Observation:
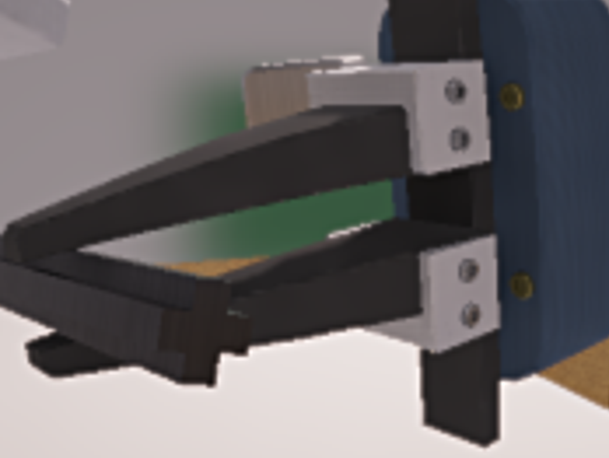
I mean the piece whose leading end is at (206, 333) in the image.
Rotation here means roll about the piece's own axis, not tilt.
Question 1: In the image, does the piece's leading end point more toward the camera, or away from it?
toward

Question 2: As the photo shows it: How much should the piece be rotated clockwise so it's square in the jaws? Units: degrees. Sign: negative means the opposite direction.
-20
